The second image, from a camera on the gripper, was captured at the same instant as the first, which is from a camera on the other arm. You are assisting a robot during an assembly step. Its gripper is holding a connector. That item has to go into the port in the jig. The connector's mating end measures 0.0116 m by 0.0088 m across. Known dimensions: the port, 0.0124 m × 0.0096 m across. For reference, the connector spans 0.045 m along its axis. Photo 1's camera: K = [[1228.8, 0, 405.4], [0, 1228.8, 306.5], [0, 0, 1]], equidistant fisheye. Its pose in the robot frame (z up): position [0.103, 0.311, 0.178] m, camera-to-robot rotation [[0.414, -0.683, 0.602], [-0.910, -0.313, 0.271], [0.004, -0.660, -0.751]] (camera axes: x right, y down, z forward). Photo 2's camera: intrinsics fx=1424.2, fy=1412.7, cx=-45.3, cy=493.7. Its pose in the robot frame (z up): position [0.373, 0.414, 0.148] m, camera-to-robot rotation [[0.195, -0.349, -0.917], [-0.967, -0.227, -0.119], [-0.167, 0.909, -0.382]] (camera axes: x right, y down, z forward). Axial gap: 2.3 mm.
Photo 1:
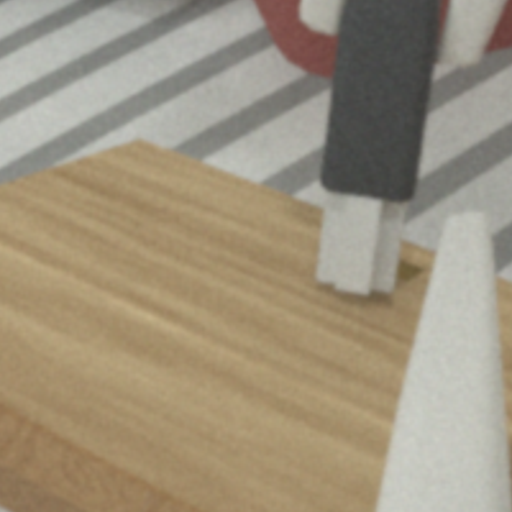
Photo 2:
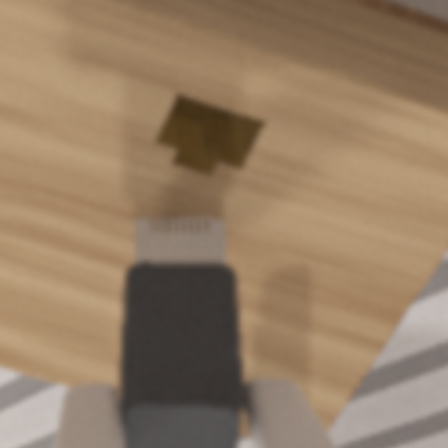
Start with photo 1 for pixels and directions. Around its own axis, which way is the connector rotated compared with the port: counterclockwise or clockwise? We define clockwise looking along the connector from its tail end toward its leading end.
counterclockwise

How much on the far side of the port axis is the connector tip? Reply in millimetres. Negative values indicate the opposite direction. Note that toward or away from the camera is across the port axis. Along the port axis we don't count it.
-14

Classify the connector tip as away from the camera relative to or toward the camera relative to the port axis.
toward

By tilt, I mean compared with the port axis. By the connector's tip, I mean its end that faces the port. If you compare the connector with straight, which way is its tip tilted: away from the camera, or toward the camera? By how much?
Toward the camera, 3 degrees

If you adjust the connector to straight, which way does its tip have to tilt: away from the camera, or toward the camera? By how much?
Away from the camera, 3 degrees

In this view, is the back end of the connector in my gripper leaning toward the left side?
Yes

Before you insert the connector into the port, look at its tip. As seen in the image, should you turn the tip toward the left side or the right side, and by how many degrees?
The left side, 4 degrees

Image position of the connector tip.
(356, 280)

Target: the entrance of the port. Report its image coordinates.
(384, 262)

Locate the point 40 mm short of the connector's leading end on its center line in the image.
(391, 23)

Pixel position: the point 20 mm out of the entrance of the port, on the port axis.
(410, 149)

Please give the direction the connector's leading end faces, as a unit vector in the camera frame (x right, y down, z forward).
[-0.14, 0.91, 0.38]

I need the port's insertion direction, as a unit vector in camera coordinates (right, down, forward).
[-0.21, 0.88, 0.42]

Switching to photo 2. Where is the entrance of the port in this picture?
(210, 132)

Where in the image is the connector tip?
(178, 239)

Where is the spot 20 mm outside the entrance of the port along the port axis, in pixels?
(226, 213)

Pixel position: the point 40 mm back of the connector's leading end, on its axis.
(179, 416)

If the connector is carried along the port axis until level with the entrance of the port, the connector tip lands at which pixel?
(177, 230)

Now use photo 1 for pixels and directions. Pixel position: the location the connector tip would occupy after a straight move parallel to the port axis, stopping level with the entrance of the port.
(353, 293)

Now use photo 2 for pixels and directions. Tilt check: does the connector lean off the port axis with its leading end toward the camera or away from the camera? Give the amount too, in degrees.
away, 3°

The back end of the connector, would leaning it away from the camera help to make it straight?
Yes
